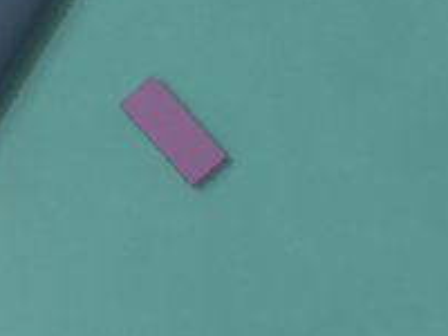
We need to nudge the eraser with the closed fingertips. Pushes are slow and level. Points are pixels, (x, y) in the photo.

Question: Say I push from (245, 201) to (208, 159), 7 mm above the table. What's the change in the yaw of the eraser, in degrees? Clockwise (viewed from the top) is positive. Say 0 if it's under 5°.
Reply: 0
